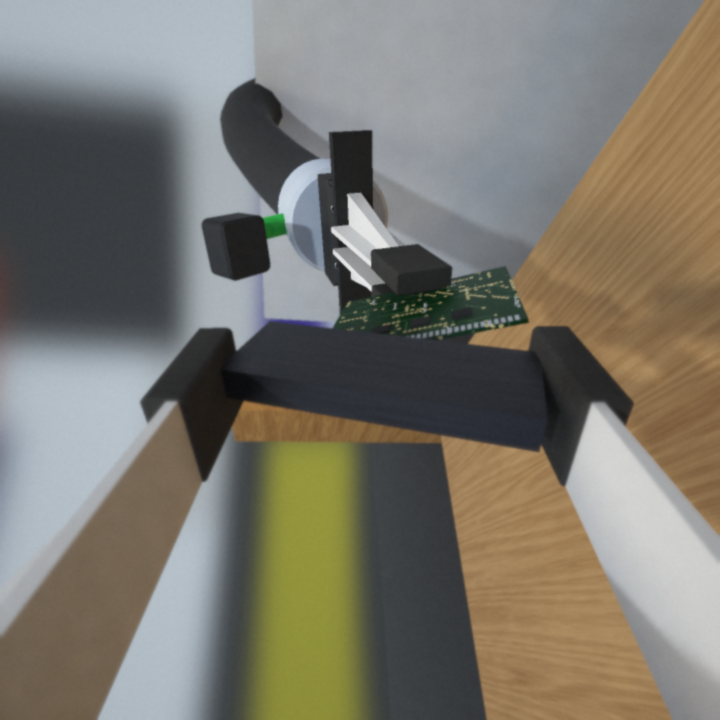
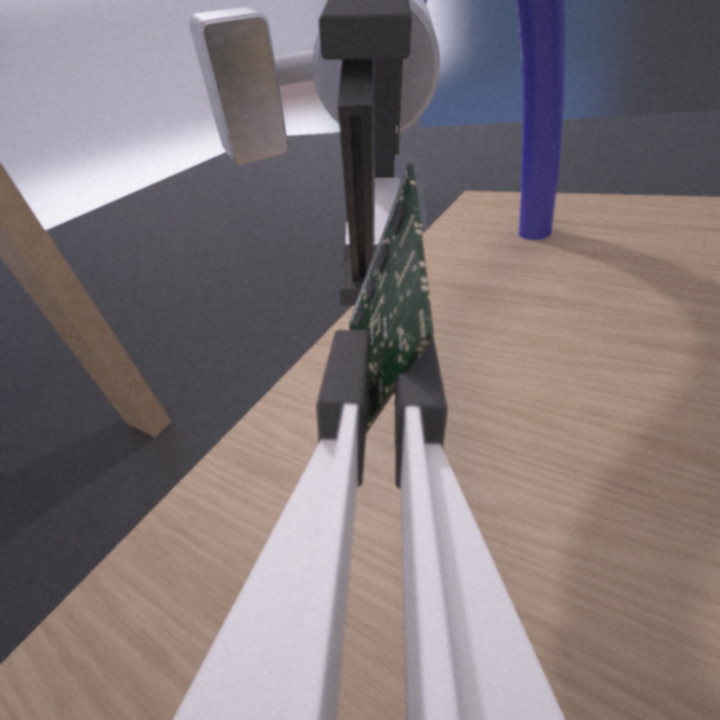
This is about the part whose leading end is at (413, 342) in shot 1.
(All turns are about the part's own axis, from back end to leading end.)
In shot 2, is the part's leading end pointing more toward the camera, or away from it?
away

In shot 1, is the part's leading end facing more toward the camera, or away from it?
toward

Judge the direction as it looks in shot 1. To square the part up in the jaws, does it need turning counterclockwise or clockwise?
clockwise
